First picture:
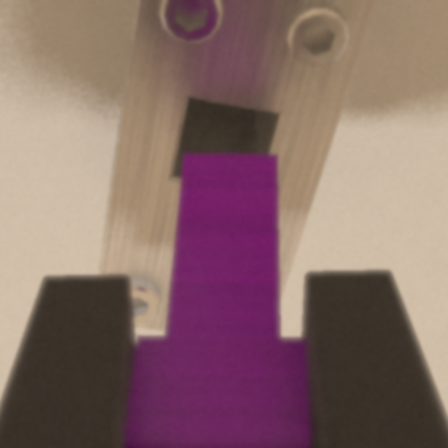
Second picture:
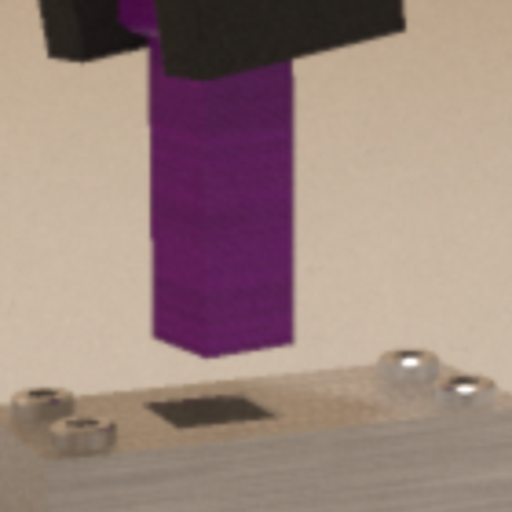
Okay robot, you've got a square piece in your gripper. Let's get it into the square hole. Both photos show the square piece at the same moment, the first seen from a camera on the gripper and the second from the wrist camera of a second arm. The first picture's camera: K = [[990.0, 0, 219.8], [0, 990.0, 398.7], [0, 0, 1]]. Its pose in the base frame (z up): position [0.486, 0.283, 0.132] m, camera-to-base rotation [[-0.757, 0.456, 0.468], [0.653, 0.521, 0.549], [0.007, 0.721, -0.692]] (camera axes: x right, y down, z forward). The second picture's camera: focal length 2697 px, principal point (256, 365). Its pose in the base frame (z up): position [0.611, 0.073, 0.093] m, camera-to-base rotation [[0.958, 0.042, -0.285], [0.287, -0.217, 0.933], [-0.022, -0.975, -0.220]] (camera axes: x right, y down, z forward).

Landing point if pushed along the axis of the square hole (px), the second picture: (224, 406)
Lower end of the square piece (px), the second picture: (222, 341)
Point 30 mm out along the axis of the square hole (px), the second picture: (206, 123)
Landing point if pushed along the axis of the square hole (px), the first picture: (230, 160)

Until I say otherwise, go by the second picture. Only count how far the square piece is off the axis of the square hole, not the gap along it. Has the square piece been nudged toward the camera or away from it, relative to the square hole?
Away from it
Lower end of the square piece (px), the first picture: (230, 193)
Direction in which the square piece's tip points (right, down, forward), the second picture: [0.01, 0.97, 0.25]

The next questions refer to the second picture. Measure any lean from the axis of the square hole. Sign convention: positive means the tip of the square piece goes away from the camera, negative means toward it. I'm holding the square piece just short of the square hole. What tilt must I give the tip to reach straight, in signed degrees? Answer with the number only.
-2

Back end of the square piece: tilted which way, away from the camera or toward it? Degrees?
Toward the camera, 2°
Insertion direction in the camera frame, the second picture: [0.02, 0.98, 0.22]
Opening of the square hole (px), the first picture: (225, 148)
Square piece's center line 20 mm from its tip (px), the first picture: (226, 304)
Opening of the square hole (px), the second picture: (213, 410)

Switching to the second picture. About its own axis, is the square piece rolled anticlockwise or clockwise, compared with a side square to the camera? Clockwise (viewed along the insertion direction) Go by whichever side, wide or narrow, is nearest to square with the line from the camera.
Anticlockwise

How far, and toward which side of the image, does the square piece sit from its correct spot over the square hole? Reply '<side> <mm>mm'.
right 1.1mm

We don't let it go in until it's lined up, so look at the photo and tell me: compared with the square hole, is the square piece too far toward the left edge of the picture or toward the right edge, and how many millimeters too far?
Toward the right edge, 1.1 mm
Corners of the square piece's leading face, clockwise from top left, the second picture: (152, 338), (238, 324), (294, 344), (206, 359)
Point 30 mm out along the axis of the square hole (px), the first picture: (228, 312)

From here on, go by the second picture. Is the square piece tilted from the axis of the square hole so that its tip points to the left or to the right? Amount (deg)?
Left, 1°

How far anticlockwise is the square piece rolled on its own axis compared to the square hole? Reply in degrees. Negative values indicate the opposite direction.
12

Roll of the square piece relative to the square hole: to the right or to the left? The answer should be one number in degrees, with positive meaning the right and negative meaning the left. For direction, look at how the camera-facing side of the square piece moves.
12

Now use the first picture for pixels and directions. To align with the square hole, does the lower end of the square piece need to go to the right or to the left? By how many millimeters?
Left, 0.6 mm
